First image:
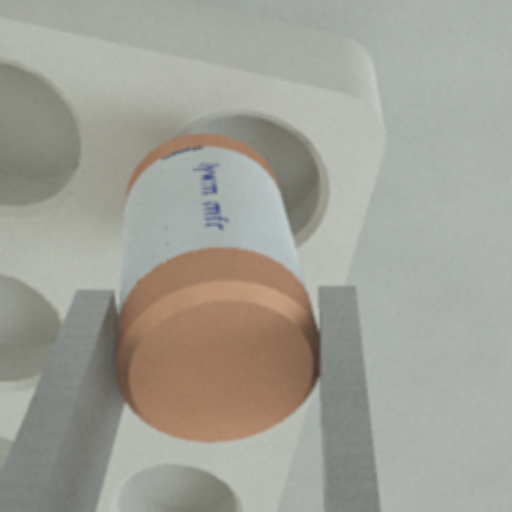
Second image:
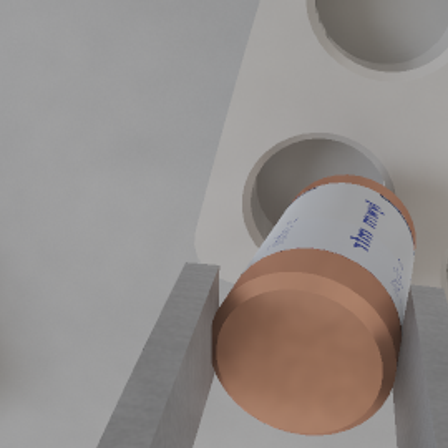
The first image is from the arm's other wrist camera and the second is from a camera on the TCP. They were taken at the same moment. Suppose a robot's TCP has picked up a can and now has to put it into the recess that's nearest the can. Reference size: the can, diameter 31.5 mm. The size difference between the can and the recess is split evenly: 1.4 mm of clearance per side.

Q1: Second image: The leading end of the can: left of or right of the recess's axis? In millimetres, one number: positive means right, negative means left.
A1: 7.2
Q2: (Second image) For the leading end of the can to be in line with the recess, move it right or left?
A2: Left
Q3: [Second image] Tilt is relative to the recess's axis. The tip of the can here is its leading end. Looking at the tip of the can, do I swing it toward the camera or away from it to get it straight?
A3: Toward
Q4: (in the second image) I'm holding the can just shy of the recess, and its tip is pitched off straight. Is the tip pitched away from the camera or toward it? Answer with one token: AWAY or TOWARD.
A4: AWAY
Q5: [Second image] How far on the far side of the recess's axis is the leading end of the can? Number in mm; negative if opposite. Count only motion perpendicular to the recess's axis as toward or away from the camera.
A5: 3.9
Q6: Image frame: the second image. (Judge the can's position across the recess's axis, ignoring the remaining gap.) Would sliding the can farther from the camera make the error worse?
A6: Yes
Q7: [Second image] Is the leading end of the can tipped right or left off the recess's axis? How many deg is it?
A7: Right, 10°
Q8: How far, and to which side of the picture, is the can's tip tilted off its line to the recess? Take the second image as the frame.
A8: 10° to the right
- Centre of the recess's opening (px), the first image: [243, 190]
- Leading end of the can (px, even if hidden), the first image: [202, 198]
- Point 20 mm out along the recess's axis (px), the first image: [235, 236]
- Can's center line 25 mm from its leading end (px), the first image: [210, 261]
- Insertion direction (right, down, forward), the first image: [0.00, -0.50, 0.87]
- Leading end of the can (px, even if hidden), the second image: [349, 236]
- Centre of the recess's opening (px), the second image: [319, 207]
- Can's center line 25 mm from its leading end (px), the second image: [331, 281]
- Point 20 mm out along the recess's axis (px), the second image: [318, 239]
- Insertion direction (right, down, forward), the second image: [0.08, -0.54, 0.84]
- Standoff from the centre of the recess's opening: 9.4 mm
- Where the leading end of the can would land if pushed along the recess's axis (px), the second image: [348, 221]
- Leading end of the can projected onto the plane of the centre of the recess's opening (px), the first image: [208, 178]
